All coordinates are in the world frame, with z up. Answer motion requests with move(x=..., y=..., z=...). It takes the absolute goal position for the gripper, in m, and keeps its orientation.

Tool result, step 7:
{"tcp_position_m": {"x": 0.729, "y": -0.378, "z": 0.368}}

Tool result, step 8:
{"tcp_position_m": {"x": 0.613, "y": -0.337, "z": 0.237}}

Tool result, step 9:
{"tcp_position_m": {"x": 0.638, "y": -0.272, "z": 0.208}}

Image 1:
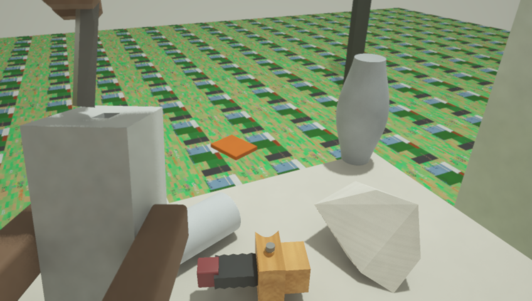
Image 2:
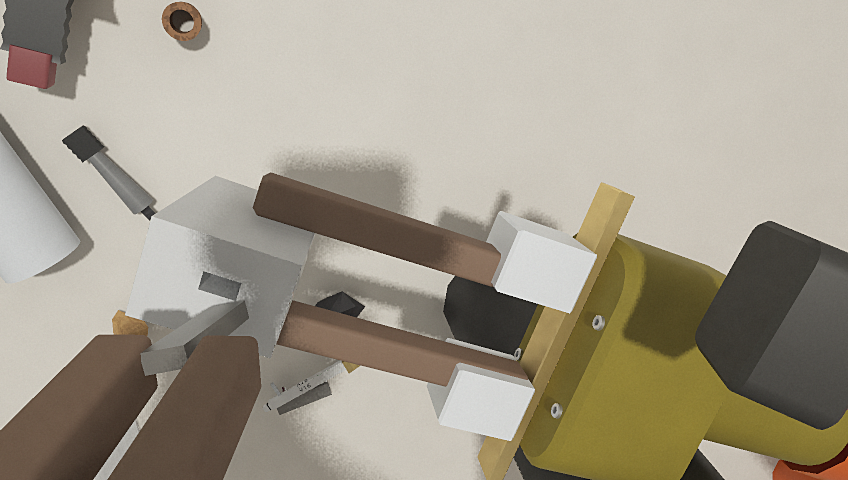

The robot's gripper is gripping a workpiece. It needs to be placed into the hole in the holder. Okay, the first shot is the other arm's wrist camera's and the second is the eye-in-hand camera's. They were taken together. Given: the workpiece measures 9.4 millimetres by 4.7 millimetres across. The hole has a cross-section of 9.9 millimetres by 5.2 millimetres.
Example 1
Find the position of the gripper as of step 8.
{"x": 0.613, "y": -0.337, "z": 0.237}
